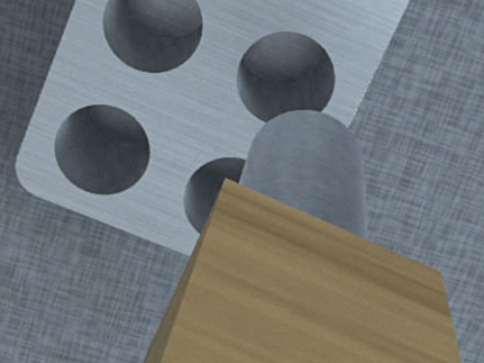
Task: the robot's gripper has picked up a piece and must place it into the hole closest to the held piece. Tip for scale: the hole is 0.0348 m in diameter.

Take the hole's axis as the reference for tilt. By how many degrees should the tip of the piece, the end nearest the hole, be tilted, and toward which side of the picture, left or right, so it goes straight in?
5° to the left
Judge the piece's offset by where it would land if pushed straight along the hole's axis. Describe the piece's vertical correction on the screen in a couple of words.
Move it down
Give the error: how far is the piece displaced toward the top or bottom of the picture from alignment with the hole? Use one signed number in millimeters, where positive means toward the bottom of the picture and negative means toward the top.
-1 mm
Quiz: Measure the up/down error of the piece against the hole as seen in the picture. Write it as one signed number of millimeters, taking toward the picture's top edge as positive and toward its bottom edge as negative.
+1 mm
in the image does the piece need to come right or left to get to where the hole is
left
